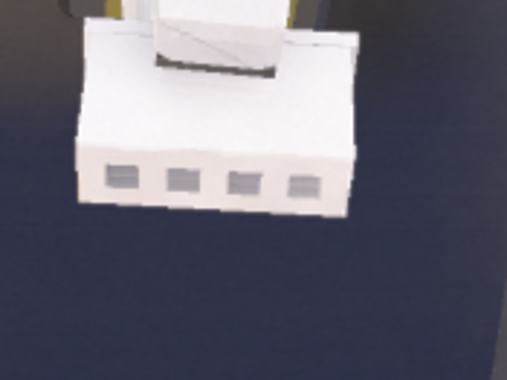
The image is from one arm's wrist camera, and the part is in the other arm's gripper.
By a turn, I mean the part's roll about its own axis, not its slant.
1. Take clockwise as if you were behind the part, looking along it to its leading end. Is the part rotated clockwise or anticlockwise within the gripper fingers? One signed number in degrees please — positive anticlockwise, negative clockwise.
-4
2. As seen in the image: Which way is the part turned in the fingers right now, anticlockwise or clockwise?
anticlockwise
